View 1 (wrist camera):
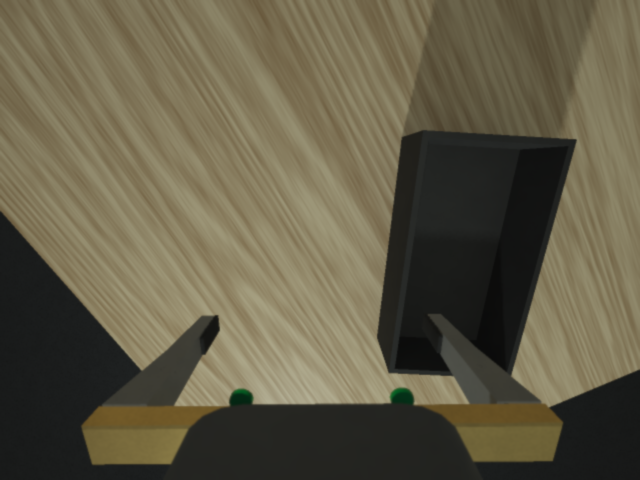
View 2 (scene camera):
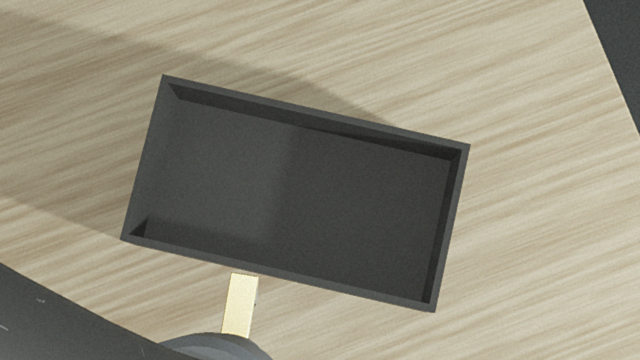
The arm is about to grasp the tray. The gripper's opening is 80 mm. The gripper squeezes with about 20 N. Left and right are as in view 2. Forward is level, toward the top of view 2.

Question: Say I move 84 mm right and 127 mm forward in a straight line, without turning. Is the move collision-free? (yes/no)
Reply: yes
